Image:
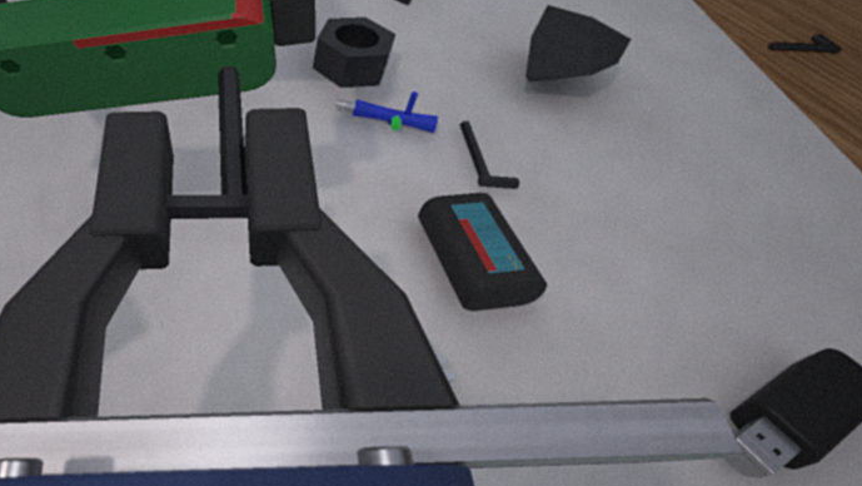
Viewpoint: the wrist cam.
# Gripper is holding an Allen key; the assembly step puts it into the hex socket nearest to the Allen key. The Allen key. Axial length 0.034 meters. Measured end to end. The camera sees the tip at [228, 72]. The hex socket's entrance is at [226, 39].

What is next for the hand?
Roll the Allen key 12 degrees anticlockwise, as seen from its tail end. Then guide it straight in.
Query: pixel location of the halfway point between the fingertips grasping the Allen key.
[207, 134]
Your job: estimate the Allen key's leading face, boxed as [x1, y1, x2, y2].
[218, 65, 238, 79]
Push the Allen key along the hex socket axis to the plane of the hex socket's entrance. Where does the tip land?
[227, 39]
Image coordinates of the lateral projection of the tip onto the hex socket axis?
[227, 72]
